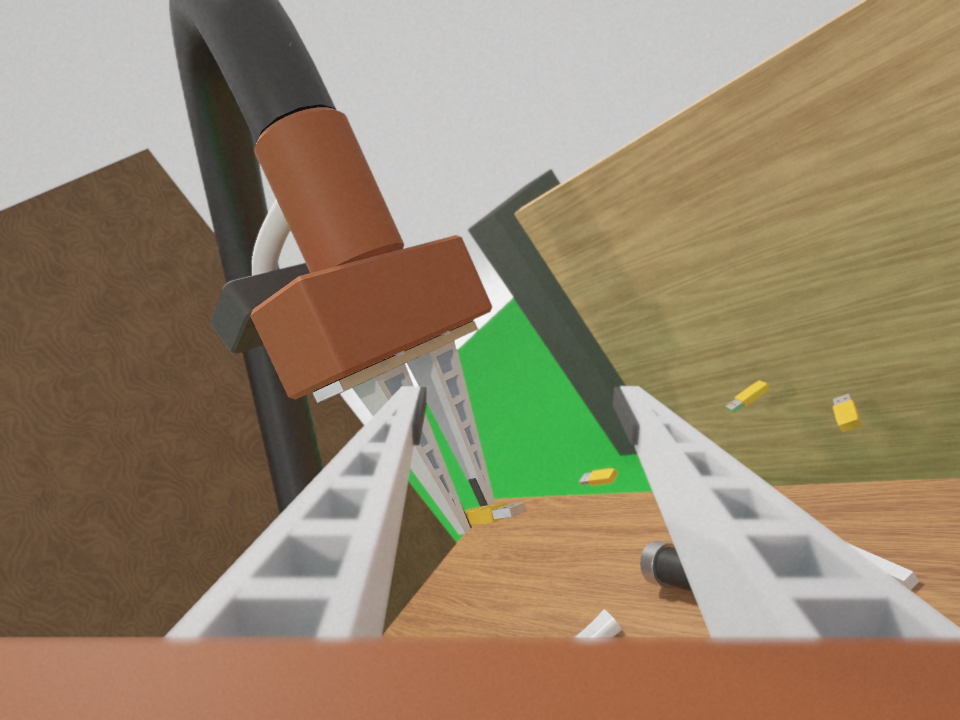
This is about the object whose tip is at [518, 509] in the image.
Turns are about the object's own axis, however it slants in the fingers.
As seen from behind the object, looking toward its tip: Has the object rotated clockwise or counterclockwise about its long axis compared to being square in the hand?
Counterclockwise

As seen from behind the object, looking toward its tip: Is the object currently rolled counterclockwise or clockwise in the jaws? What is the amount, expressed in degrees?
Counterclockwise, 15°

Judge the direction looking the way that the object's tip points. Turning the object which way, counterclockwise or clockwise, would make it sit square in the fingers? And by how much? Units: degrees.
Clockwise, 15°
